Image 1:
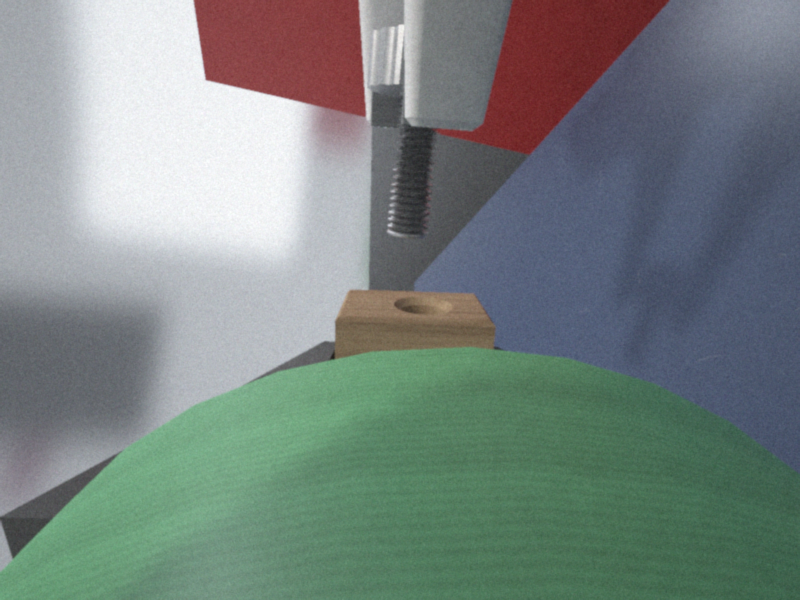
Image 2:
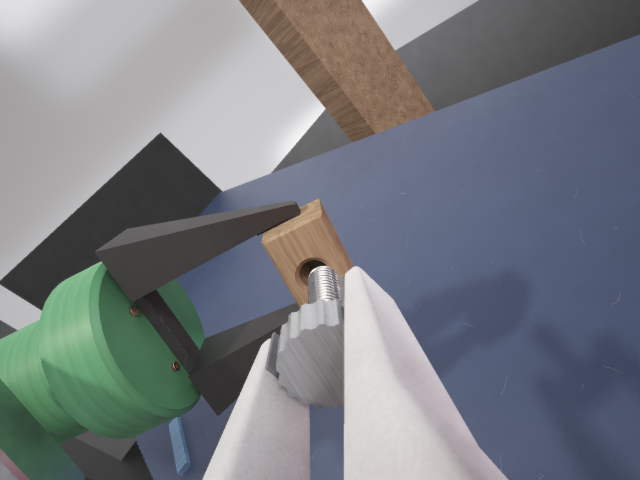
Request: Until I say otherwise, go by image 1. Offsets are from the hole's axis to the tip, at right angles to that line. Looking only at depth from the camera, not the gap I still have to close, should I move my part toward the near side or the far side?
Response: Toward the near side.

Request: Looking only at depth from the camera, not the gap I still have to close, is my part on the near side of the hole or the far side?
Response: It's on the far side.

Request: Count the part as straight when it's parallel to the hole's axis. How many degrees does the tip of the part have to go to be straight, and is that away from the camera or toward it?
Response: 3°, toward the camera

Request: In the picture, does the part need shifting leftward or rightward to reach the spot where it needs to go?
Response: It needs shifting rightward.

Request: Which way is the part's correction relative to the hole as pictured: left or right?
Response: Right

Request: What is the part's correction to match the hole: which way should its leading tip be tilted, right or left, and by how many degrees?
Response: Right, 4 degrees
